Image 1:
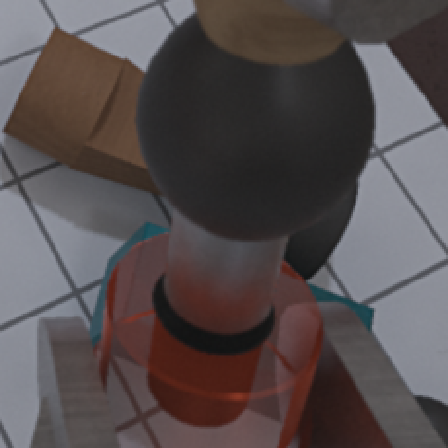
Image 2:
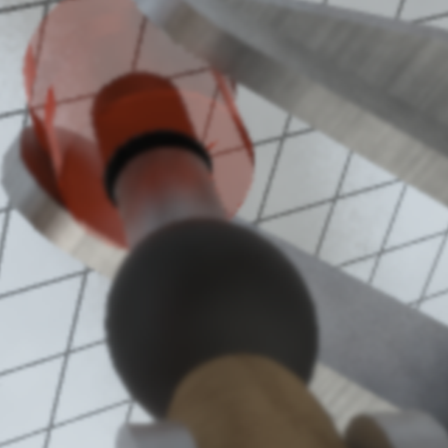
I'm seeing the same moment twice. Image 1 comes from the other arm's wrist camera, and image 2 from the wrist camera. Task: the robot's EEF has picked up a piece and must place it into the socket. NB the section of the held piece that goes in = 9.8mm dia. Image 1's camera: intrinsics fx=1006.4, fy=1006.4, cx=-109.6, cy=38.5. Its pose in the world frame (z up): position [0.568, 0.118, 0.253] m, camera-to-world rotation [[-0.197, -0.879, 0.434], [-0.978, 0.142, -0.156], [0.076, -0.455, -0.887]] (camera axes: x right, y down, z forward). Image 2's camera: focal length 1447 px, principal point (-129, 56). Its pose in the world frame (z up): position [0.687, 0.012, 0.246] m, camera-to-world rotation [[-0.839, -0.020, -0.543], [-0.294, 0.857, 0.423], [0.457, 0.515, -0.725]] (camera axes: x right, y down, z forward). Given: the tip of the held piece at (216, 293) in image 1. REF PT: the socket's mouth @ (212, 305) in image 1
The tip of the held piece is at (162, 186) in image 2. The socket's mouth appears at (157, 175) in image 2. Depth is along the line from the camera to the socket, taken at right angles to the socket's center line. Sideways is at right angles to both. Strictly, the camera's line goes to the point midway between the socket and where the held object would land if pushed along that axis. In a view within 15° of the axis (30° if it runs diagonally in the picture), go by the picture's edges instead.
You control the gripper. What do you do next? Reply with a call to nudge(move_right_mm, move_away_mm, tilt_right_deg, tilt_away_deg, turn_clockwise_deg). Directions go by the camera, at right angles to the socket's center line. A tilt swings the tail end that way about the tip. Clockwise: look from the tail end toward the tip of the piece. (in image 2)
nudge(-0.1, -0.1, 0, 0, 0)

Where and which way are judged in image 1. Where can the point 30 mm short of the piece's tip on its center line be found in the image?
(266, 39)

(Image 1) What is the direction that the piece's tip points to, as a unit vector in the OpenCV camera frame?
[0.06, 0.80, 0.60]

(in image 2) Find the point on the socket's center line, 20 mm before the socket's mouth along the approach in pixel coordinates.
(198, 299)

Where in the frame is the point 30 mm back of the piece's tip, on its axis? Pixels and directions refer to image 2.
(230, 389)

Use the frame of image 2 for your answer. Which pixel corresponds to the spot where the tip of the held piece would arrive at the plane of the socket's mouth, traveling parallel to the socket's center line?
(159, 175)

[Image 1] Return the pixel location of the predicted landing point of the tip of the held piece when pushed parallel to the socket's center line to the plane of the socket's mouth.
(213, 306)

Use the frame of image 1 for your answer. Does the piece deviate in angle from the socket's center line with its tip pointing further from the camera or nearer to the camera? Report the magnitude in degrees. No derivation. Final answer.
0°
